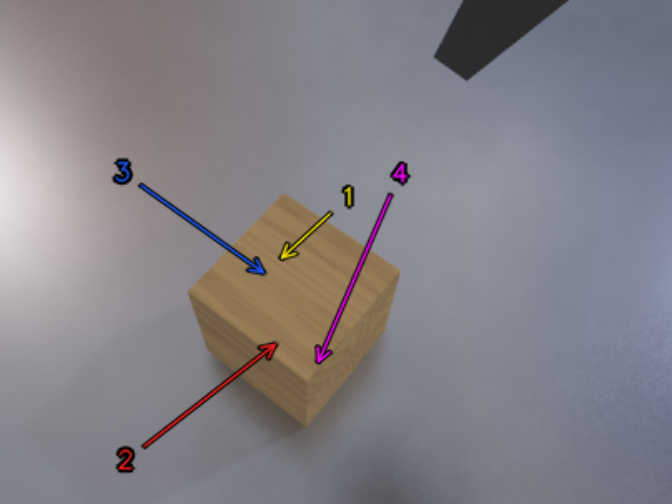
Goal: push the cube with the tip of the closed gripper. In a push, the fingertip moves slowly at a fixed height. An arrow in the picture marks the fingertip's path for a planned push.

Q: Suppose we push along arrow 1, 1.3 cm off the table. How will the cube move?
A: It slides, and turns counterclockwise by about 10° (seen from above).
